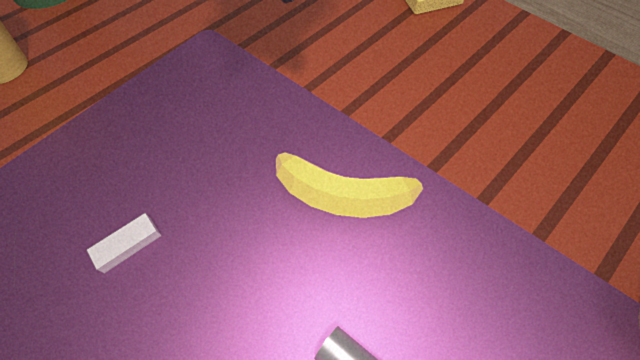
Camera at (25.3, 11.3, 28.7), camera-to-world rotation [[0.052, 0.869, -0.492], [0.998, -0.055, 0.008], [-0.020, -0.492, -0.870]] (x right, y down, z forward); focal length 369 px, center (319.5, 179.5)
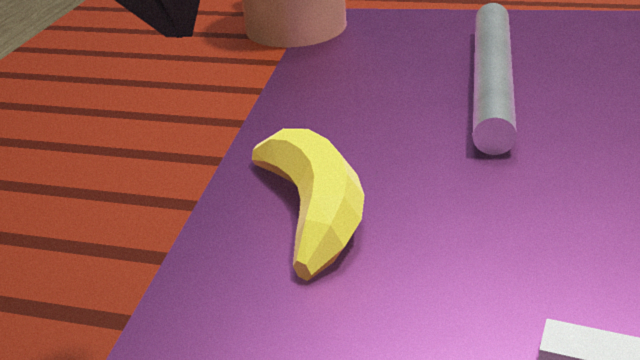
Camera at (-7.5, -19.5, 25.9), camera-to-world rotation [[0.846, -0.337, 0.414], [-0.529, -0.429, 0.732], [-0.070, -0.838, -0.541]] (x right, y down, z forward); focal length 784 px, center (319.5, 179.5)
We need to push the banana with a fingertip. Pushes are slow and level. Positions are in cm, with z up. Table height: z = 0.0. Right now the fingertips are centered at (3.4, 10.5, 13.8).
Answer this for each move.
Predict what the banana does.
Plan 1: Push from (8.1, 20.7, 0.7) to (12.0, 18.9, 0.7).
It slides, and turns clockwise by about 20° (seen from above).
